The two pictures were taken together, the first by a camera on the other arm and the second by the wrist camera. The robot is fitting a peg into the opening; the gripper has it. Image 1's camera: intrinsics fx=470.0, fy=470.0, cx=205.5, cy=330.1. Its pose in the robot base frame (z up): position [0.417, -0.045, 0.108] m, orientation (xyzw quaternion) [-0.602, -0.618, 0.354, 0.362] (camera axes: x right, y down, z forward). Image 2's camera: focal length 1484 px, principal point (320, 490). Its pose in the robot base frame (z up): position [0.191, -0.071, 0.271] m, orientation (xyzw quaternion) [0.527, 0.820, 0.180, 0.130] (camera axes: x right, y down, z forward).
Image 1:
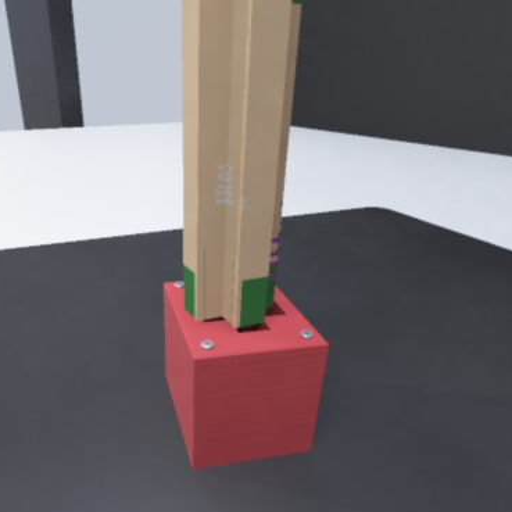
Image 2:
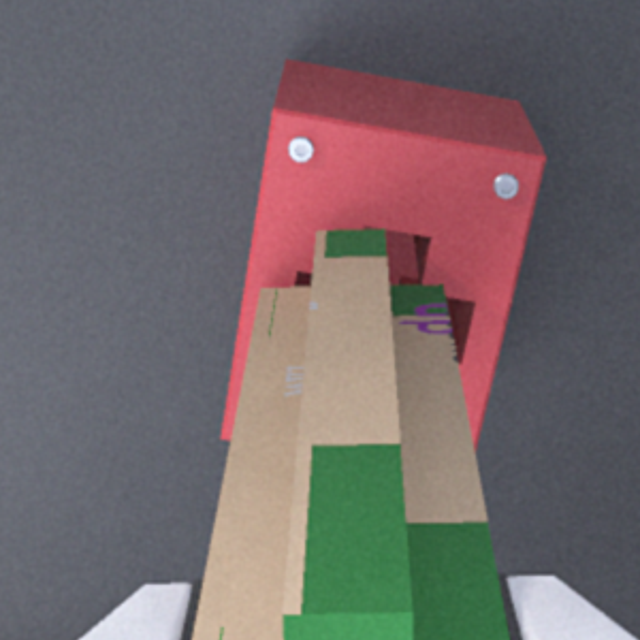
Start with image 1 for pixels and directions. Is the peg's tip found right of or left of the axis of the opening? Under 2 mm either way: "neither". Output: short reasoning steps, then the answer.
Leading end at (228, 307), opening at (241, 311)
Gap along the axis ≈ 2.2 mm
Pushed straight in, it lands at (228, 312)
Its miss has a component of 12.5 px left
Scale that way ≈ 2.77 px/mm
Offset = 12.5 / 2.77 = 4.5 mm
So: left
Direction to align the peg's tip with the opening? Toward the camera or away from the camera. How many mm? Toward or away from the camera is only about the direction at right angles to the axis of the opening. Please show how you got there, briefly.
Image 1: leading end at (228, 307), opening at (241, 311)
Image 2: leading end at (352, 318), opening at (380, 318)
Let g be the gap along the axis, d the offset away from image 1's camera, and s the offset to the right in image 1
s ≈ -4.5 mm
In image 1 it looks 1.3 mm out along the axis: 0.89 g + 0.45 d + 0.01 s = 1.3
In image 2 it looks -0.2 mm out along the axis: 0.33 g - 0.81 d + 0.49 s = -0.2
Solving: g = 2.3 mm, d = -1.5 mm
So: 1.5 mm away
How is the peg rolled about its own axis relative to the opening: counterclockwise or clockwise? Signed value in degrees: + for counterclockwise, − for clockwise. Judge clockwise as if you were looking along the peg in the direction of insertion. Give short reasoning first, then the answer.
Across its leading end, its midline runs from (190, 314) to (265, 300)
Matched to the opening, that would run from (187, 310) to (268, 303)
So it's rolled about 12° counterclockwise
So: 12
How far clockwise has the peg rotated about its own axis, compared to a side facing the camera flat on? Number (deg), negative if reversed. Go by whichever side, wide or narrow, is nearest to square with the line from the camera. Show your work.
Across its leading end, its midline runs from (190, 314) to (265, 300)
Square to the camera, that would run from (186, 305) to (271, 308)
So it's rolled about 29° counterclockwise
So: -29
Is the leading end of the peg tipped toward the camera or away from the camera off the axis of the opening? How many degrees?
1° toward
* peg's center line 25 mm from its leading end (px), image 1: (231, 239)
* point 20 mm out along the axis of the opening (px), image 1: (244, 259)
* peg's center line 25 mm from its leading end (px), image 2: (352, 369)
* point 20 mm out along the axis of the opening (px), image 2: (382, 359)
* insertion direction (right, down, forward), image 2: [0.02, -0.43, 0.90]
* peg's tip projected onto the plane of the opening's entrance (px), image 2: (352, 314)
